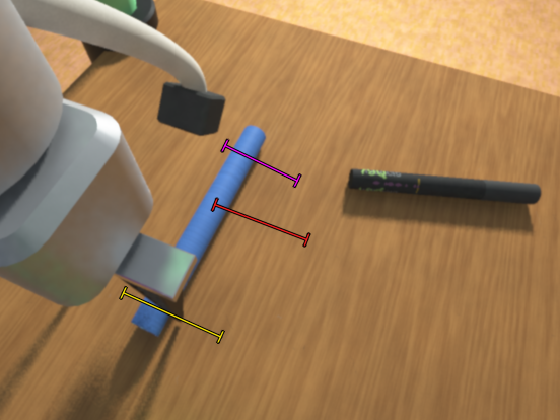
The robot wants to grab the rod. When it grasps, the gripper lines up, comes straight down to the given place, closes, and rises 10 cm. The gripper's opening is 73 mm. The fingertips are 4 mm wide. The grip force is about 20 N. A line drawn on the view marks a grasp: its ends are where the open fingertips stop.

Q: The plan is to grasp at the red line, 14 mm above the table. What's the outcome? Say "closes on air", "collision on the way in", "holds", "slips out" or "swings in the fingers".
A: collision on the way in
